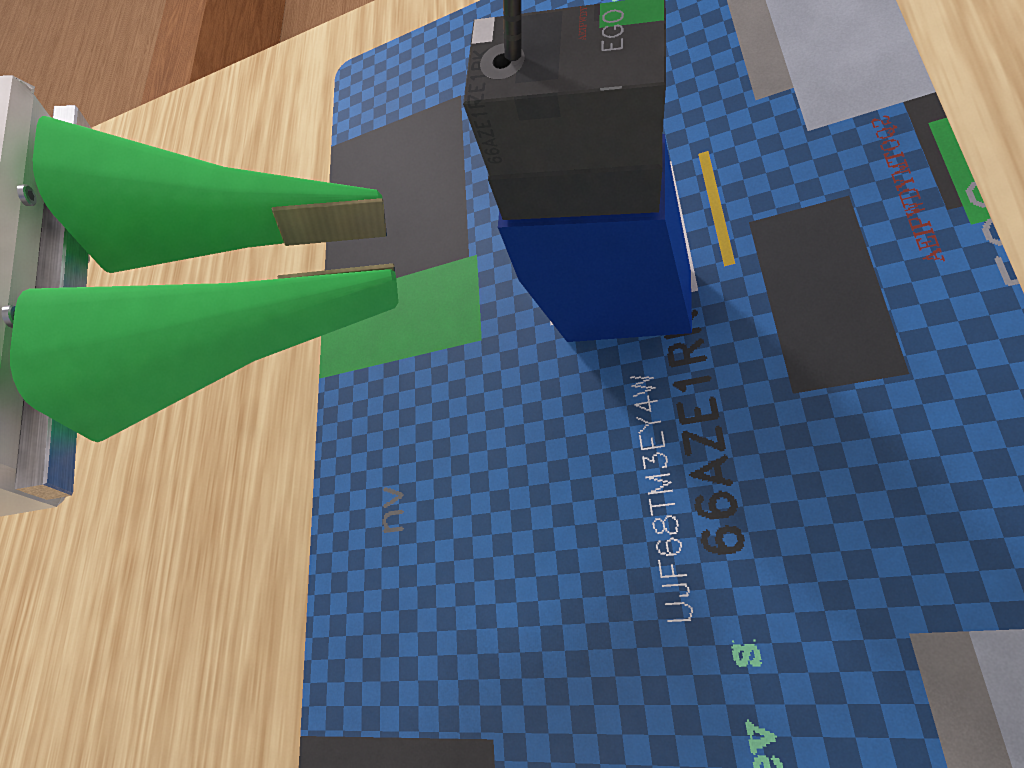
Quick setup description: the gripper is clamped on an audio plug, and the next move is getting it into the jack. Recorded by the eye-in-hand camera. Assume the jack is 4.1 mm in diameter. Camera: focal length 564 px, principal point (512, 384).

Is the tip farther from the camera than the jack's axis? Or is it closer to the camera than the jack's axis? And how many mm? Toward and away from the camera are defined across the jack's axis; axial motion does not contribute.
1 mm closer
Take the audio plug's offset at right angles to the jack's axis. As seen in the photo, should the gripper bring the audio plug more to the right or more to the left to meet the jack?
It should bring it more to the left.
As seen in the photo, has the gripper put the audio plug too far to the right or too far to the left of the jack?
It has put it too far to the right.
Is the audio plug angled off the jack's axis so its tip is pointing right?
No
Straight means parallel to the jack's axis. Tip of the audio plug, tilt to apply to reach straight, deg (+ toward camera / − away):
-12°
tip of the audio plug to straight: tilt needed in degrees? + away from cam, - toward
+12°
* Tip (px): (513, 57)
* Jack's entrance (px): (502, 61)
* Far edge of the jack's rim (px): (500, 54)
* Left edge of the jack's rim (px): (492, 64)
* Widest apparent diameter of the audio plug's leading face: 12 px
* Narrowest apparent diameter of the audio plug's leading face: 7 px
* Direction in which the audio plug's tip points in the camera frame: [0.02, 0.52, 0.85]
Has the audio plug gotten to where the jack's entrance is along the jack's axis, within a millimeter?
Yes
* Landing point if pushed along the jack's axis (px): (513, 59)
